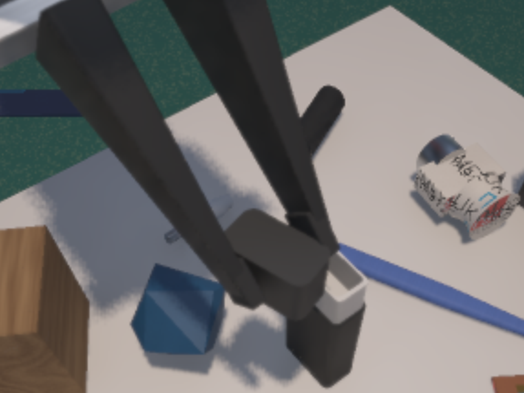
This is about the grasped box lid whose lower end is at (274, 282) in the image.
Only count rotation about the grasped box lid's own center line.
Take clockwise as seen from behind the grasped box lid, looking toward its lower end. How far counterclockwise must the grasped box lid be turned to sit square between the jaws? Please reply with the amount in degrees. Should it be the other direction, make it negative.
-17

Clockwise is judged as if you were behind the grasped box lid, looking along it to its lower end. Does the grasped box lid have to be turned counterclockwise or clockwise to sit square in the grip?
Clockwise
